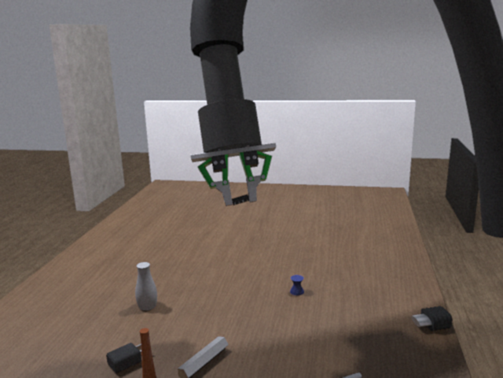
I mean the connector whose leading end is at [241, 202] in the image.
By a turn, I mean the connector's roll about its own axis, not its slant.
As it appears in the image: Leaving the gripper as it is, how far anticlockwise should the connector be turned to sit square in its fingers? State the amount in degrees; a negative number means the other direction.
-8
